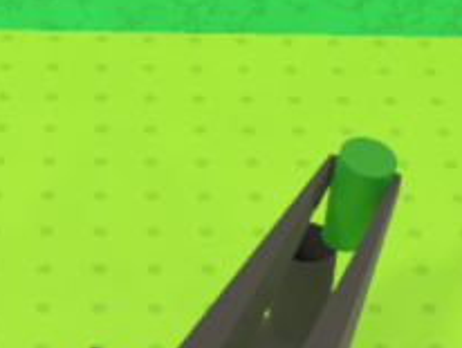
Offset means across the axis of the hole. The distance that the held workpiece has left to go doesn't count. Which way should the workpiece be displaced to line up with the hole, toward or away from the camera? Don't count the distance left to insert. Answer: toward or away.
toward
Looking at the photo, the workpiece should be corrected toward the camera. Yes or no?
Yes
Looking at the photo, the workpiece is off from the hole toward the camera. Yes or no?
No
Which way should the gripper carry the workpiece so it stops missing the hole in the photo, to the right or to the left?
It should carry it to the left.
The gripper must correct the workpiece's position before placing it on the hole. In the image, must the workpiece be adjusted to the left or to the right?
To the left
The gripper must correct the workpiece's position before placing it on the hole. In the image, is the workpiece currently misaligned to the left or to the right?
To the right
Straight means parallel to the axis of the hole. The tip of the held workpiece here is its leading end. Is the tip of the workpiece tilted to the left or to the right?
The tip is tilted to the left.
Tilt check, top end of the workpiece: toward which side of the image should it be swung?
Left
